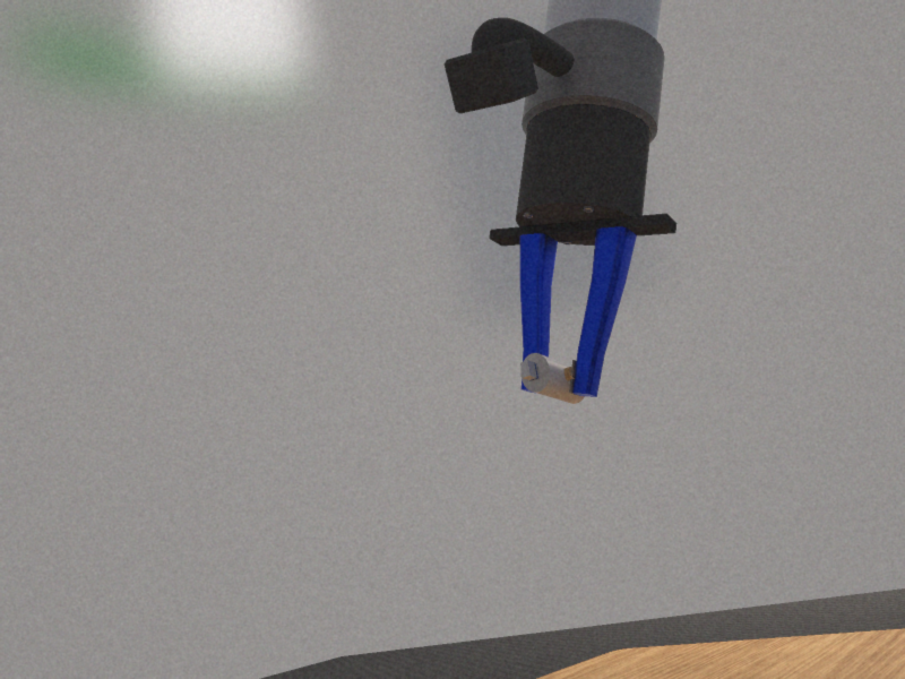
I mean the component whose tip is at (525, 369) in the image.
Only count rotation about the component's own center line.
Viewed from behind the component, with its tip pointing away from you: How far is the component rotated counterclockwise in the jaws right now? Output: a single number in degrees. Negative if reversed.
-19

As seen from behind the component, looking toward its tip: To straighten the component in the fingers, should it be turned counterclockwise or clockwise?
counterclockwise
